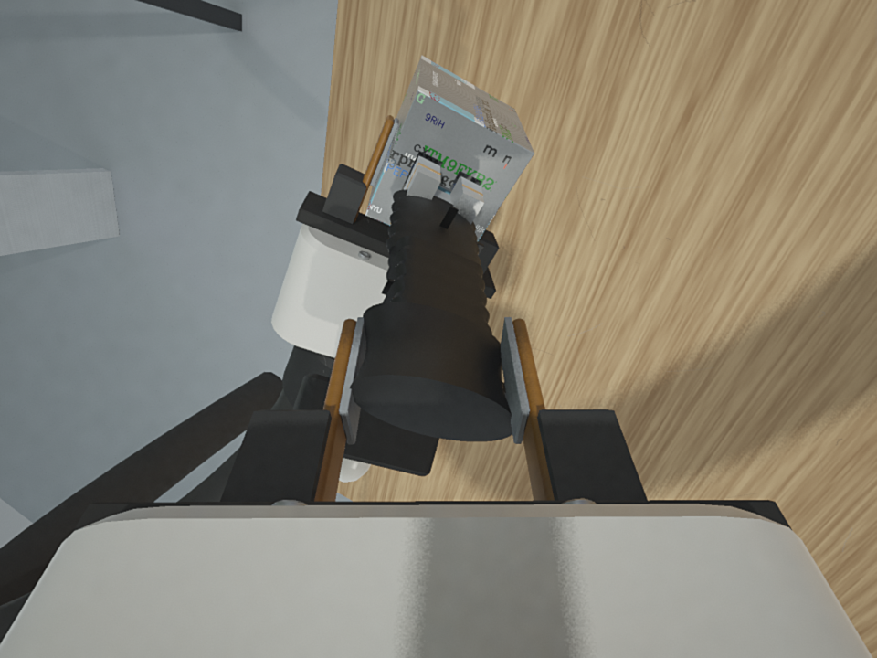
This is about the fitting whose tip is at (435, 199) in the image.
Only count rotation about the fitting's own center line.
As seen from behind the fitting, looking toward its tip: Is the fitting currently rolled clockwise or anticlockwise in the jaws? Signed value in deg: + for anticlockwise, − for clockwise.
-26
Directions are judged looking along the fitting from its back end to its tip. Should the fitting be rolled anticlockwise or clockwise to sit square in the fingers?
anticlockwise
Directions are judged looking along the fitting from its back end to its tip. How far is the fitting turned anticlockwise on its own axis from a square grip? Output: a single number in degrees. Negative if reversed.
-26
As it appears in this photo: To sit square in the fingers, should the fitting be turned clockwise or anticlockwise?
anticlockwise
